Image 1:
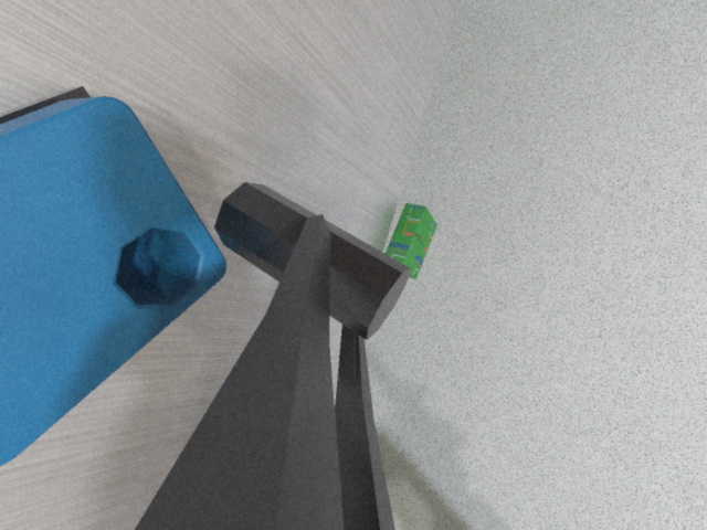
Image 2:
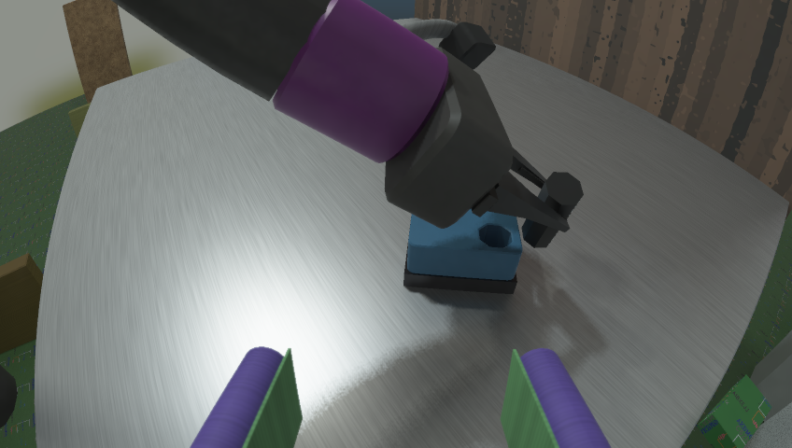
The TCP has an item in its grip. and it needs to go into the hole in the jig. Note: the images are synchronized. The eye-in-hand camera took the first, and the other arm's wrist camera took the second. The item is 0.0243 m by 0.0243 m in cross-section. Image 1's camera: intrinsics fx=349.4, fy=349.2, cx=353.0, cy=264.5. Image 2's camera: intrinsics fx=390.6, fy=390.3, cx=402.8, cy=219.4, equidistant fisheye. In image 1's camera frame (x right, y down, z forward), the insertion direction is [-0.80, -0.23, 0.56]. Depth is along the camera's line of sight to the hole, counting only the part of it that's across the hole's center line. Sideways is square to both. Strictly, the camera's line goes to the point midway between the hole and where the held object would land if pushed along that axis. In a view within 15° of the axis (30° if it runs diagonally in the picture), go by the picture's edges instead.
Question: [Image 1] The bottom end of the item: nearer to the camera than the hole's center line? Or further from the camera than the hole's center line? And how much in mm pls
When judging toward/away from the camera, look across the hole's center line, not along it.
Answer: 18 mm further
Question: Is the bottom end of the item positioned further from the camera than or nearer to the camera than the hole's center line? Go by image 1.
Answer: Further
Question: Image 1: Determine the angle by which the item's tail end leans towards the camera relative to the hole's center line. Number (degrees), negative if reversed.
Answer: -17.5
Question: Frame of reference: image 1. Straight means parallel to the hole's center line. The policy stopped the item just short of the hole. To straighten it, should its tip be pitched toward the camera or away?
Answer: Its tip should be pitched away from the camera.
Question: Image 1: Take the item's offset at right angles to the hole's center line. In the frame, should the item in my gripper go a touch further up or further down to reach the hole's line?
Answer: down
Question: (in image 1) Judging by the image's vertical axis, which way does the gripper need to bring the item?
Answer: Down
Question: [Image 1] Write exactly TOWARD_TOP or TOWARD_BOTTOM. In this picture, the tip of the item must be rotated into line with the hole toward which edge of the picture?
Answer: TOWARD_BOTTOM
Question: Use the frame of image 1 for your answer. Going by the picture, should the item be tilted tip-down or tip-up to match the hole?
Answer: tip-down
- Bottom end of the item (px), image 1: (243, 214)
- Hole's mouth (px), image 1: (163, 268)
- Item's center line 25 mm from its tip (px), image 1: (296, 247)
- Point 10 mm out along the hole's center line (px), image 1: (179, 276)
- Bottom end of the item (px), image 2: (537, 233)
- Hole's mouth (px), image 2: (495, 235)
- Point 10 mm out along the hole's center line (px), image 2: (498, 224)
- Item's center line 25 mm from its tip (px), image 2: (547, 217)
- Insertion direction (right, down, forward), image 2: [-0.03, 0.76, 0.64]
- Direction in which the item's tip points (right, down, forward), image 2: [0.02, 0.48, 0.88]
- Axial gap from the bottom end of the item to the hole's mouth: 5 mm
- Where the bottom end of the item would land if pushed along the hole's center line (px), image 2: (536, 237)
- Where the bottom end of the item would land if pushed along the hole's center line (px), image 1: (235, 212)
